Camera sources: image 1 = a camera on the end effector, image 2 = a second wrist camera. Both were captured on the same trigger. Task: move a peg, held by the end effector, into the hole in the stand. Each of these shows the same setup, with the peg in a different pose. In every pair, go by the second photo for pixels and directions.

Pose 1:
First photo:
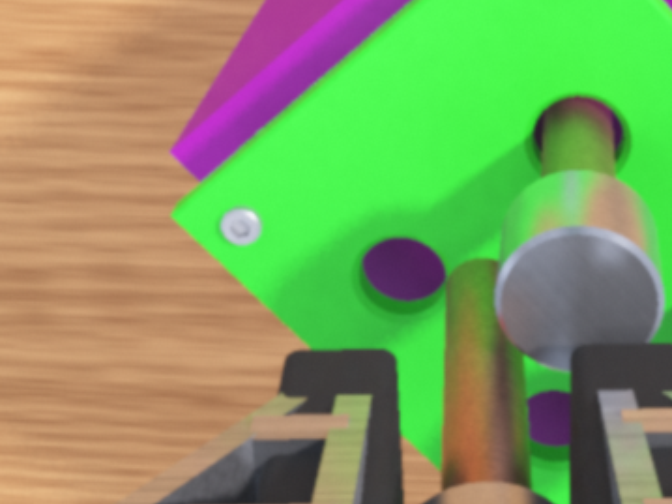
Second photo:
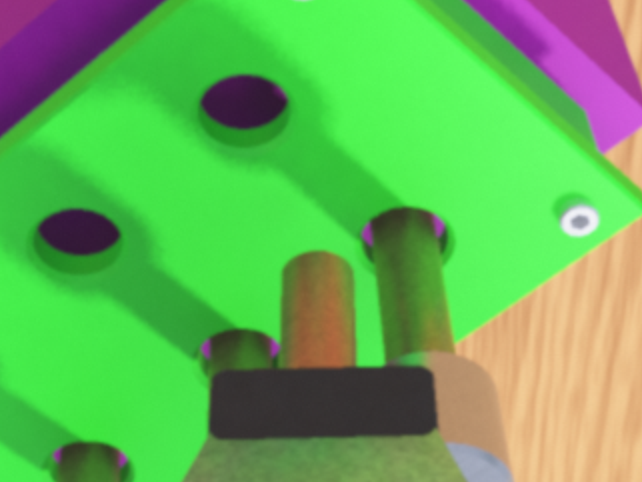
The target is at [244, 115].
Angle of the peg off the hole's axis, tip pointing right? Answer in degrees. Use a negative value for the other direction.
2

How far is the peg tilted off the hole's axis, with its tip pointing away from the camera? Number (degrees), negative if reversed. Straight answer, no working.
-4

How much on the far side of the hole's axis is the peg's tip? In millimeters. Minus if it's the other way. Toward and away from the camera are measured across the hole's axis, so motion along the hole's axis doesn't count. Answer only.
9.1

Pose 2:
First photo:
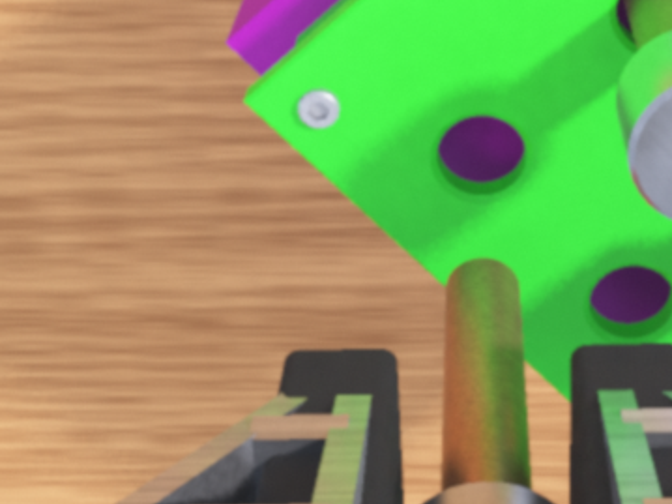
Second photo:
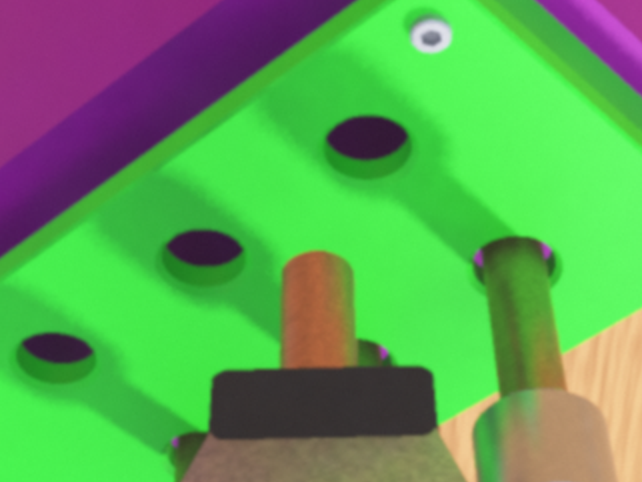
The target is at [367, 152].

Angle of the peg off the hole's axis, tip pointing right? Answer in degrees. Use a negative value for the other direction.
0

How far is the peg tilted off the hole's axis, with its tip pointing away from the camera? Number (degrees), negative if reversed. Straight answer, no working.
0

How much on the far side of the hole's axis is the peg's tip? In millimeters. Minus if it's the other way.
-0.2

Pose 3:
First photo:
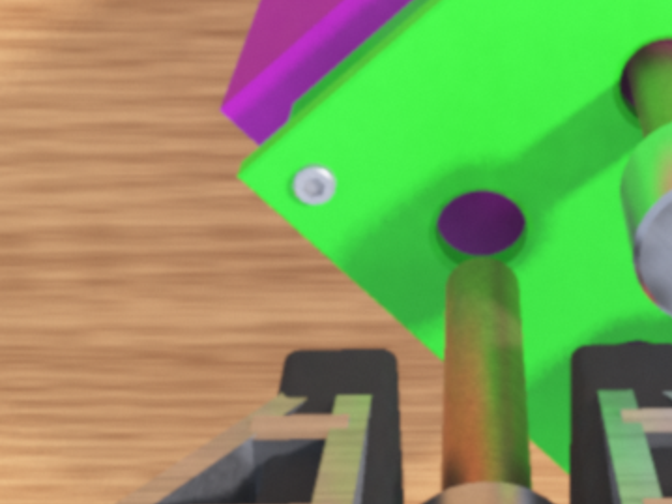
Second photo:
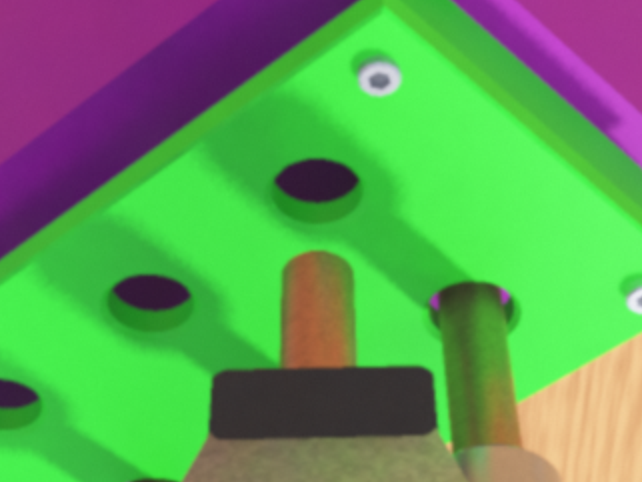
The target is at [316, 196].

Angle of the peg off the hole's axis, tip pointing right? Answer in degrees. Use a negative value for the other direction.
0

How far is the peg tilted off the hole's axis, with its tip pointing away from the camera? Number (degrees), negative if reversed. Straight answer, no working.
0

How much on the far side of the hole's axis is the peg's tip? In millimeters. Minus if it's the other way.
0.0
